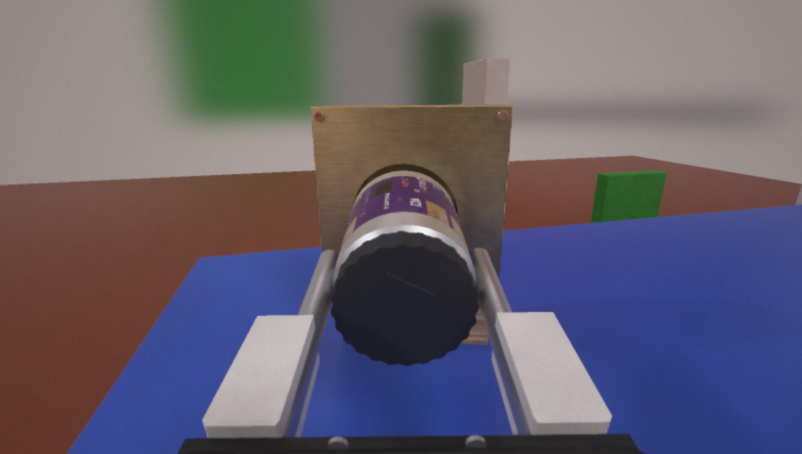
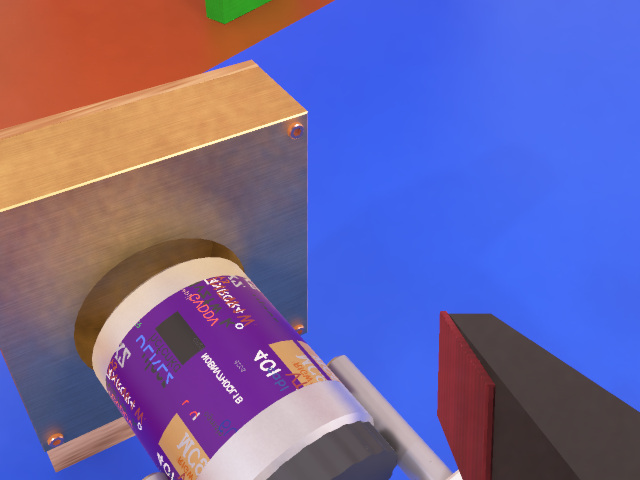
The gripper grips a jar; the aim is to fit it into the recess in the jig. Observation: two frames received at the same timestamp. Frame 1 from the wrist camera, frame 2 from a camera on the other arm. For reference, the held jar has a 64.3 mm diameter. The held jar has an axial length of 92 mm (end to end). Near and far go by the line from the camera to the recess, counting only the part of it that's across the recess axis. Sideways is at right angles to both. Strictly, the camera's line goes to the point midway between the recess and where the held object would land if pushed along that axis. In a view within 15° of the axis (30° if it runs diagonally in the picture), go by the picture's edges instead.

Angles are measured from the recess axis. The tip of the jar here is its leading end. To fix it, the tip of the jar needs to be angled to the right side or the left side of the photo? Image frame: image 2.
It needs to be angled to the right side.
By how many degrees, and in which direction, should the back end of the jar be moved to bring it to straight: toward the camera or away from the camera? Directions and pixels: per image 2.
8°, toward the camera
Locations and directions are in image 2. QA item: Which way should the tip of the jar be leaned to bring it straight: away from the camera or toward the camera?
The tip should be leaned 8° away from the camera.
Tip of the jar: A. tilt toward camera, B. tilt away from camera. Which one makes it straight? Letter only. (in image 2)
B
